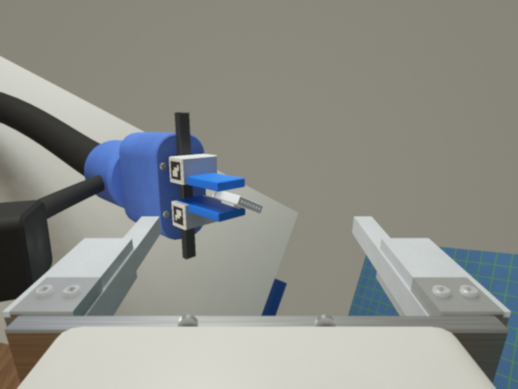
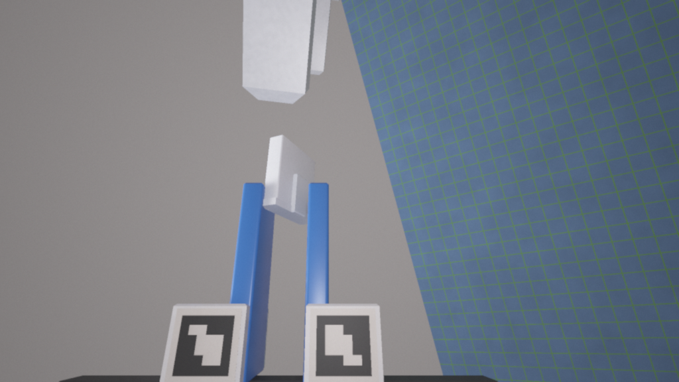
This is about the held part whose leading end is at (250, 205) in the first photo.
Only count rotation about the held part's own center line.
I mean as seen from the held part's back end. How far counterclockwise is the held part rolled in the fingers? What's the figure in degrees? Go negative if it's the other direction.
26

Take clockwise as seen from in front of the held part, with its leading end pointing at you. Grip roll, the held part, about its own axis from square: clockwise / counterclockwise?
clockwise

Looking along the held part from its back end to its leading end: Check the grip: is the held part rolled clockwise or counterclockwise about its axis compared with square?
counterclockwise

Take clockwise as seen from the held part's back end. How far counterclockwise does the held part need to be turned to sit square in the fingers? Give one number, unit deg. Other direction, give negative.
-26
